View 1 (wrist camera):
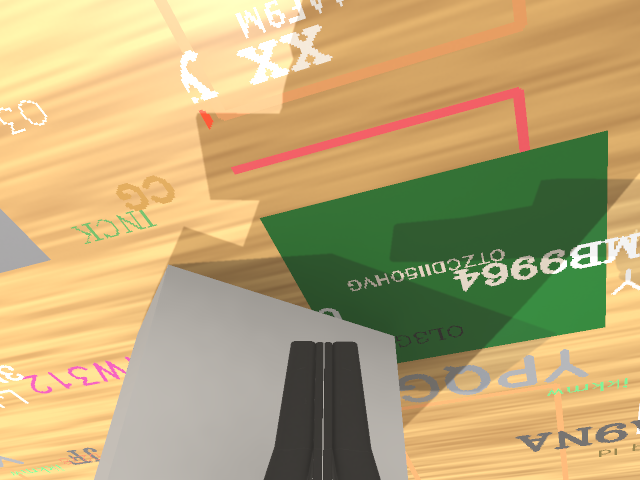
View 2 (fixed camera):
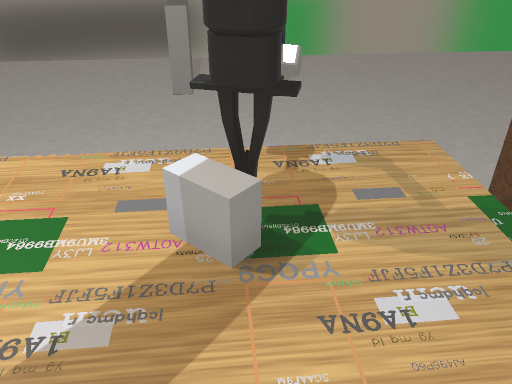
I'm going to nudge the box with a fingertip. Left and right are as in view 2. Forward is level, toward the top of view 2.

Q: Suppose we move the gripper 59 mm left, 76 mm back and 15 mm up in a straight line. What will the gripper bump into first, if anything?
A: The box
